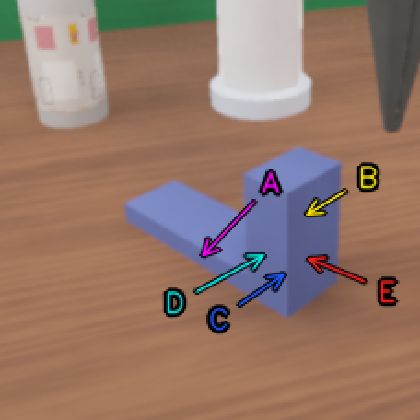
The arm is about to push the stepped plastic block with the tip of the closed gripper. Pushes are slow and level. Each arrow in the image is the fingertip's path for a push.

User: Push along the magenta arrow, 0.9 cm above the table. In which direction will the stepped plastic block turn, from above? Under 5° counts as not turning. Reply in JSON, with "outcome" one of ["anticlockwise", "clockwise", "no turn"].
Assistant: {"outcome": "anticlockwise"}
